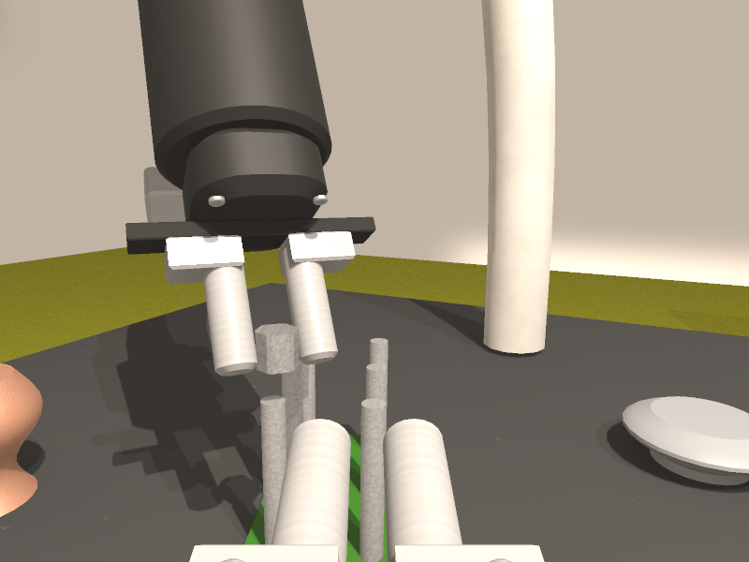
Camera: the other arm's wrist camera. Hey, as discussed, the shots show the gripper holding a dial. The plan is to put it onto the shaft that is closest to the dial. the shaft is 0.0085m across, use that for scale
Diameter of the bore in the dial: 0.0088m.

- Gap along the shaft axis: 12.0 mm
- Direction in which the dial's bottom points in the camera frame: [-0.01, 0.98, 0.21]
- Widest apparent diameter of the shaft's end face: 25 px
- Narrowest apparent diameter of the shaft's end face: 10 px
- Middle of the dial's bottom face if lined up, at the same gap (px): (272, 367)
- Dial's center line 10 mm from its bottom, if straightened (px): (276, 338)
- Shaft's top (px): (272, 400)
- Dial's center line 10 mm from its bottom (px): (276, 338)
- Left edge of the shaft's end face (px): (260, 401)
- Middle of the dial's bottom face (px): (277, 367)
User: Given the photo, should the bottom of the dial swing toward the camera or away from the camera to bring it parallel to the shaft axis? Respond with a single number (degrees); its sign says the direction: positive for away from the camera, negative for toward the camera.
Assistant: 0
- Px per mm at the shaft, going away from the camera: 1.2
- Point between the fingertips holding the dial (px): (279, 366)
